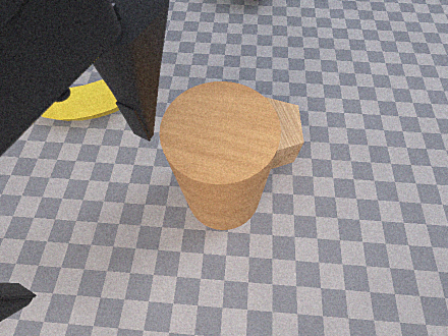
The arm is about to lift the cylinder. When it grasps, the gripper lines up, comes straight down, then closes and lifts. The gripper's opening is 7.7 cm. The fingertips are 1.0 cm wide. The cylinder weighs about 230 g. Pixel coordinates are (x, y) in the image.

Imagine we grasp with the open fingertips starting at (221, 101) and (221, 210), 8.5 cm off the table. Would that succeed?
Yes
